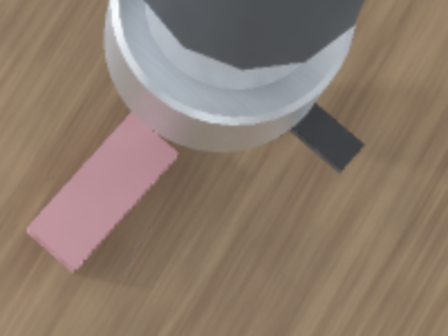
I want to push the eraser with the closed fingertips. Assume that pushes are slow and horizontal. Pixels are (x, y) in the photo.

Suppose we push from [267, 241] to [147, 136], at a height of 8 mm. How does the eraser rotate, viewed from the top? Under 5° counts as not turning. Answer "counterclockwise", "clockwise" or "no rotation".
counterclockwise
